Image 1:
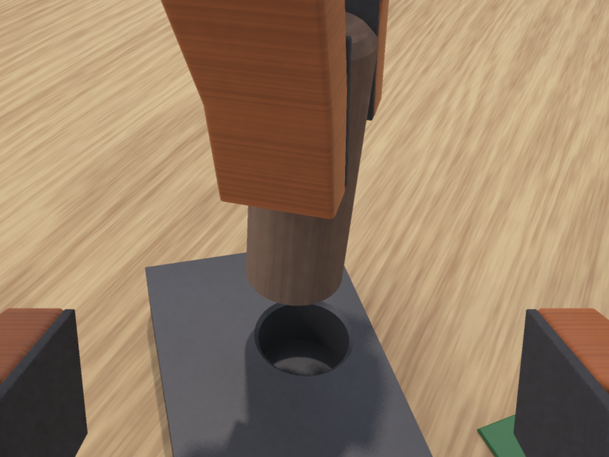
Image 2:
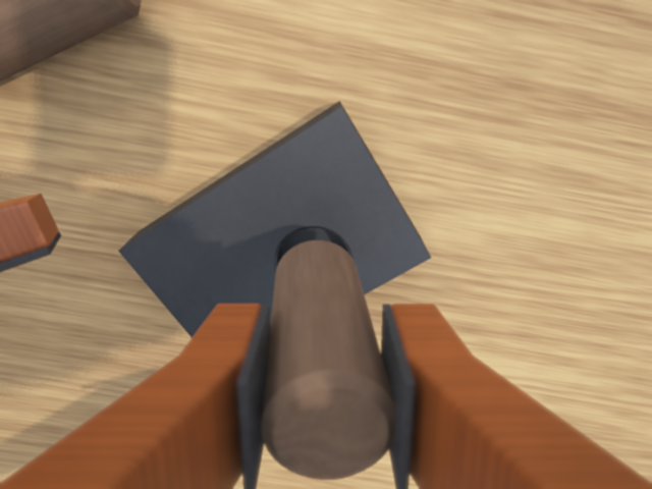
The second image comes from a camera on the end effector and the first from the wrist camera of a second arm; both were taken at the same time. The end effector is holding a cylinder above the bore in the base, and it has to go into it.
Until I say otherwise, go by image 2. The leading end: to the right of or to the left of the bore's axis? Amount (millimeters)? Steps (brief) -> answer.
Leading end at [316, 275], bore at [313, 263]
Gap along the axis ≈ 18.1 mm
Pushed straight in, it lands at [317, 251]
Its miss has a component of 3.5 px to the right
Scale that way ≈ 3.18 px/mm
Offset = 3.5 / 3.18 = 1.1 mm
Answer: 1.1 mm right
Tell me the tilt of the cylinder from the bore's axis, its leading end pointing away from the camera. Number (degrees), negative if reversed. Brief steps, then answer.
If it were straight, the cylinder would be seen about 25° from end-on
It's seen about 25° from end-on
Its rear end leans 25 - 25 = 0°
Answer: 0
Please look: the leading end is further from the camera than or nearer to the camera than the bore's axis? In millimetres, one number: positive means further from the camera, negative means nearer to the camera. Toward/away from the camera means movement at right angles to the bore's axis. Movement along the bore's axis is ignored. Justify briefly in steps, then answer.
Image 2: leading end at [316, 275], bore at [313, 263]
Image 1: leading end at [293, 277], bore at [304, 334]
Let g be the gap along the axis, d the offset away from image 2's camera, and s the offset to the right in image 2
s ≈ 1.1 mm
In image 2 it looks 3.3 mm out along the axis: 0.4 g + 0.92 d - 0.01 s = 3.3
In image 1 it looks 13.1 mm out along the axis: 0.64 g - 0.19 d + 0.75 s = 13.1
Solving: g = 17.9 mm, d = -4.2 mm
Answer: -4.2
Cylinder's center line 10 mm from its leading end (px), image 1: [296, 245]
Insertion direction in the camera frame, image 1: [-0.06, 0.75, 0.66]
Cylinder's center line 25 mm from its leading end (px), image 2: [320, 321]
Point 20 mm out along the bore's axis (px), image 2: [311, 292]
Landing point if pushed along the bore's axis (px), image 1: [289, 326]
